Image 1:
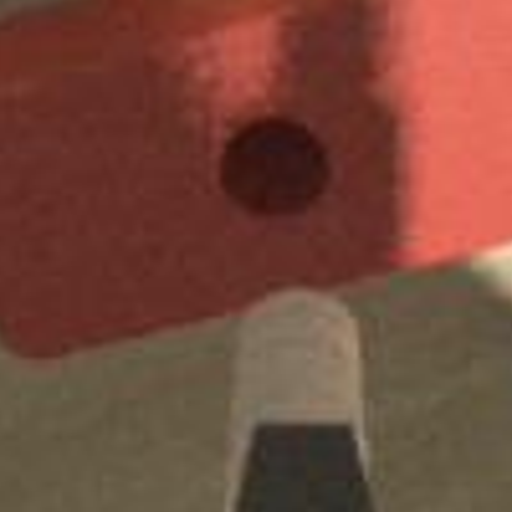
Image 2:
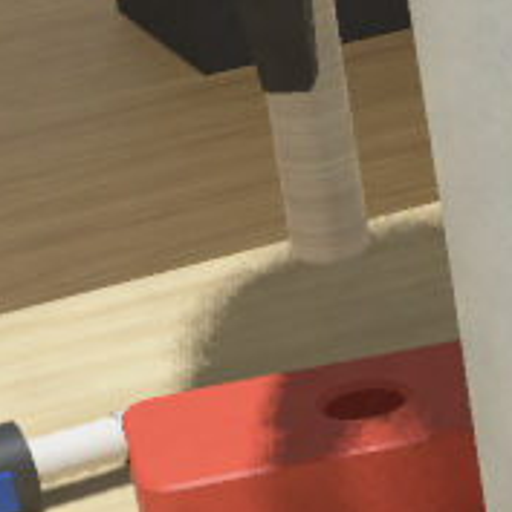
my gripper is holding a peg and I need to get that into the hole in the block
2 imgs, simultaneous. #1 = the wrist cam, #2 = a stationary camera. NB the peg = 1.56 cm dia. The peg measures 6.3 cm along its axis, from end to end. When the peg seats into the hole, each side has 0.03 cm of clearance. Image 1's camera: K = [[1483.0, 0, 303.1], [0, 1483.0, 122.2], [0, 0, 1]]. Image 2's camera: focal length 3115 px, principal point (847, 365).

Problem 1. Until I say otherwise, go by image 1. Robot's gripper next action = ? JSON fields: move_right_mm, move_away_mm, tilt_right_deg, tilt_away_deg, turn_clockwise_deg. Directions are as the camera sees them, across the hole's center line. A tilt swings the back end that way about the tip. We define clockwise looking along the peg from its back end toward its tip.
{"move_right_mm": -3.9, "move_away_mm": -9.4, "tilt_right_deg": 0, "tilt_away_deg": 2, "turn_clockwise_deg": 0}
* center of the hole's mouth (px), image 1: (274, 173)
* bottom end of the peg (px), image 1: (298, 341)
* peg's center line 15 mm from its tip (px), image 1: (297, 407)
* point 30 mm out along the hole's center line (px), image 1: (269, 279)
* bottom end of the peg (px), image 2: (331, 246)
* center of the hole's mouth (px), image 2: (363, 398)
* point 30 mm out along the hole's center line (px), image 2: (343, 262)
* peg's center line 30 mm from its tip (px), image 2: (309, 107)
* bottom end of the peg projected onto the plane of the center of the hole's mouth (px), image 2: (351, 380)
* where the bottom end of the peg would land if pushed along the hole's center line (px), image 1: (299, 231)
